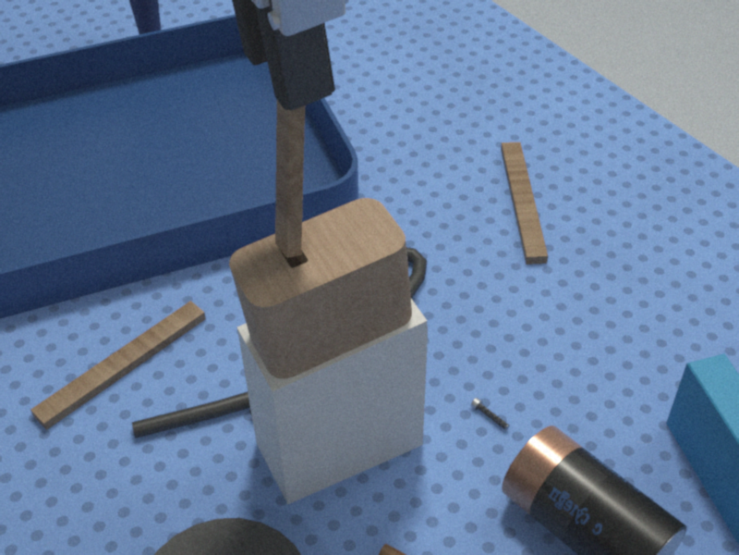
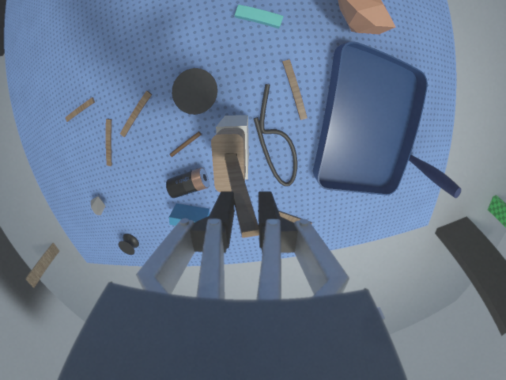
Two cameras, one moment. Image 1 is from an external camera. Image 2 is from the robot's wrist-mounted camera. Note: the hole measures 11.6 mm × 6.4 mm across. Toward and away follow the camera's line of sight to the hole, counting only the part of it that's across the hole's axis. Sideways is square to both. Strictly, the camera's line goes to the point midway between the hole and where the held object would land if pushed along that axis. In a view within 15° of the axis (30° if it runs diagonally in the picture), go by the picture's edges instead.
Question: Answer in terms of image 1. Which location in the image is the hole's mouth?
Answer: (293, 253)
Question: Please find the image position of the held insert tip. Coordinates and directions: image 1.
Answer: (288, 248)
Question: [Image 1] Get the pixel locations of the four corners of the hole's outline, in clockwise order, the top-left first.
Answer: (277, 246), (294, 239), (309, 261), (291, 268)
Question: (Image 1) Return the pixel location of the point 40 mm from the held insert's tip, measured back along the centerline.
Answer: (290, 135)
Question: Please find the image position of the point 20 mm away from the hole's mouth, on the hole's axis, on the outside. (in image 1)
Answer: (284, 211)
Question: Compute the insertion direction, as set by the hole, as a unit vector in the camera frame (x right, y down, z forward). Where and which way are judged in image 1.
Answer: [0.09, 0.65, 0.75]
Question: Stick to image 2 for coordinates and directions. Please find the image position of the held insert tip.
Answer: (230, 156)
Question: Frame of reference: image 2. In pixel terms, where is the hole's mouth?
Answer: (230, 156)
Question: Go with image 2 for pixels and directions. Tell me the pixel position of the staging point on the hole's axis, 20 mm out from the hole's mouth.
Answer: (228, 163)
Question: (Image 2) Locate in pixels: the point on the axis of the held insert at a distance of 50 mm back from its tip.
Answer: (240, 193)
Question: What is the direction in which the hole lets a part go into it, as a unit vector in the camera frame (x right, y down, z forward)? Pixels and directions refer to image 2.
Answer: [0.00, -0.42, 0.91]
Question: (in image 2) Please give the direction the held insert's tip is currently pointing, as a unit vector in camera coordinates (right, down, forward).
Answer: [-0.22, -0.64, 0.74]
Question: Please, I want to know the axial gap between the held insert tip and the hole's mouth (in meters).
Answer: 0.0031 m
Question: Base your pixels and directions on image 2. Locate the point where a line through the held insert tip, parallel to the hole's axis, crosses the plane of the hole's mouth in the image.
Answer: (230, 155)
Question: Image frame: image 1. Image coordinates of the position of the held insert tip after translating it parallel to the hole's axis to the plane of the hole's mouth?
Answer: (289, 255)
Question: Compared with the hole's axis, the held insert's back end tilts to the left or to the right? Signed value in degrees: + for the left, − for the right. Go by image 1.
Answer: -12
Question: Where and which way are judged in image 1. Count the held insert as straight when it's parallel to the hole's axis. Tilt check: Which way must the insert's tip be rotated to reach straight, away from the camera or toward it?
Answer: The tip must be rotated 16° away from the camera.
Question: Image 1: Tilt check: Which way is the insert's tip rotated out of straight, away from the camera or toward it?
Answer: The tip is rotated 16° toward the camera.
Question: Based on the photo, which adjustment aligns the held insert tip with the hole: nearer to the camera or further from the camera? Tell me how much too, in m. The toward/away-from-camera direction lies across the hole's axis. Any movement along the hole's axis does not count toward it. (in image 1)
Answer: further, 0.0003 m
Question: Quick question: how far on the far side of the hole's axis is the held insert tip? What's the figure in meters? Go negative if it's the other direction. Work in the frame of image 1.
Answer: -0.0003
